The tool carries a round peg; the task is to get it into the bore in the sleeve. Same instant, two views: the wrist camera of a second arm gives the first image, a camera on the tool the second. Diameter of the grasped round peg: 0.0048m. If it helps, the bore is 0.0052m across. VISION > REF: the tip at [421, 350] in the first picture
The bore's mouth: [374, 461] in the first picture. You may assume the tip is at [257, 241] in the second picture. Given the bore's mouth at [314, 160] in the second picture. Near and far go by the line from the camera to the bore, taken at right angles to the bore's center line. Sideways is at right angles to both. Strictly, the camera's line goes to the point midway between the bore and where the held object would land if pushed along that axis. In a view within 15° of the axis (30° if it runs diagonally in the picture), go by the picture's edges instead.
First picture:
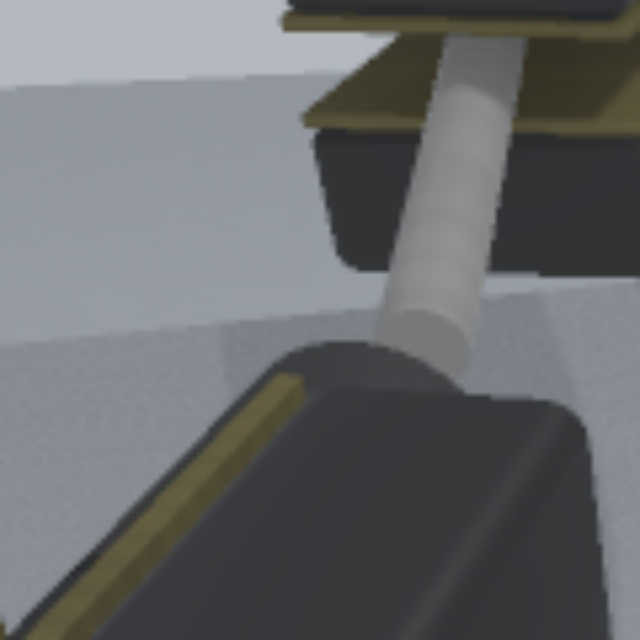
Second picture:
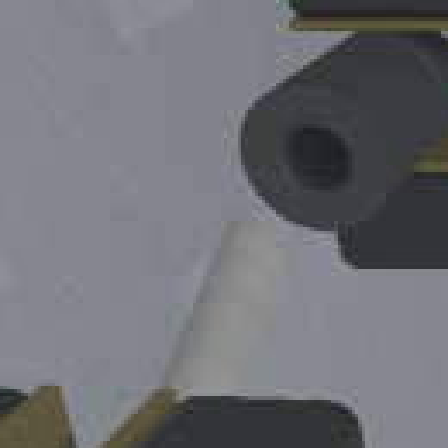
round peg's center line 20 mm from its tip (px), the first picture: [459, 171]

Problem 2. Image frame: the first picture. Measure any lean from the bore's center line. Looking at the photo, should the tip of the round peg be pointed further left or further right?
It should be pointed further left.

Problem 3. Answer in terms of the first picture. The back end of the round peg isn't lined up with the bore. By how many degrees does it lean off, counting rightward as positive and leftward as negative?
-13.5°
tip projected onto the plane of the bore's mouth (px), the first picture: [324, 465]
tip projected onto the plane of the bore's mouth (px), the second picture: [315, 188]
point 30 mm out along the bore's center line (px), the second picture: [151, 301]

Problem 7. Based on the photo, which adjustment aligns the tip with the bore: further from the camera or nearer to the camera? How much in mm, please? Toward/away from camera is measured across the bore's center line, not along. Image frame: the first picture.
2 mm nearer

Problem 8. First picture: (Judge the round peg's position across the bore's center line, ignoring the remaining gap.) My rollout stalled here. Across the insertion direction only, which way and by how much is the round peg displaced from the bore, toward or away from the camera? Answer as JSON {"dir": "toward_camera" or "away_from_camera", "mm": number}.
{"dir": "away_from_camera", "mm": 2}

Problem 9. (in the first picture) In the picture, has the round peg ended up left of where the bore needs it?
Yes

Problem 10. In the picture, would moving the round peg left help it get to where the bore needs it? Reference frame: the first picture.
No
